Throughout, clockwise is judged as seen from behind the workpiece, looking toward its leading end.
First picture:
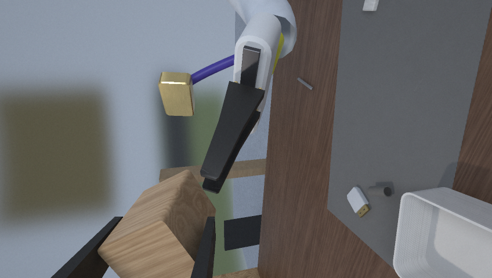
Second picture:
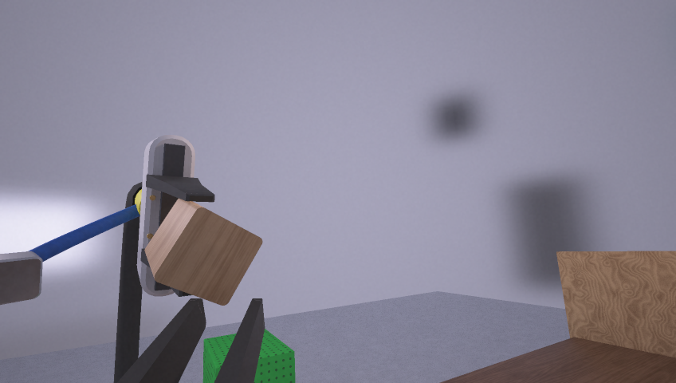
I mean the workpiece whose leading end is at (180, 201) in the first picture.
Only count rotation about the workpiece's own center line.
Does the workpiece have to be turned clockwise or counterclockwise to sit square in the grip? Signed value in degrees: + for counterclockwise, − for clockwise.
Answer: -28
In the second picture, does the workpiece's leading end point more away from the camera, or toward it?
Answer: Toward
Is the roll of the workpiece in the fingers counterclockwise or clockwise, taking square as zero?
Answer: Counterclockwise
